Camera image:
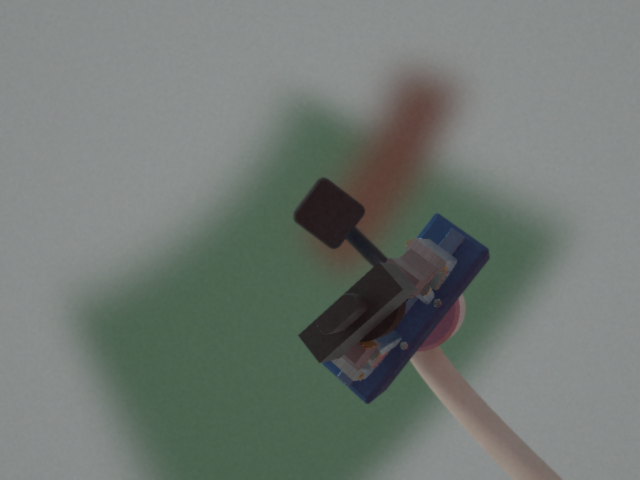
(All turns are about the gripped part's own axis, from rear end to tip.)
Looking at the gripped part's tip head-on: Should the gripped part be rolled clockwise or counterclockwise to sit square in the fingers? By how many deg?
10.7° counterclockwise

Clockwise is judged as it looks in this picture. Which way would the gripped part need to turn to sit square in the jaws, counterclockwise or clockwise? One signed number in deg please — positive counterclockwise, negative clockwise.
10.7

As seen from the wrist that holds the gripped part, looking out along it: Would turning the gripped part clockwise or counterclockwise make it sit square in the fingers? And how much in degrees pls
10.7° clockwise
